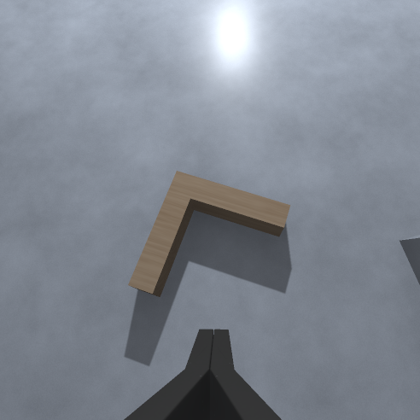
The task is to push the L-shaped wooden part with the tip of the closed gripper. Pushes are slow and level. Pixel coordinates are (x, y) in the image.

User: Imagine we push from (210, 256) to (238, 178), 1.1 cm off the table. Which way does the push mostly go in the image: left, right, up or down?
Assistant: up

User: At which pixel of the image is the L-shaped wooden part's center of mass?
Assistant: (200, 221)

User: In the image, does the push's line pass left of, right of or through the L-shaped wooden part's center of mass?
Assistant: Right of it

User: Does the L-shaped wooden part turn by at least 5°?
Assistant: Yes.
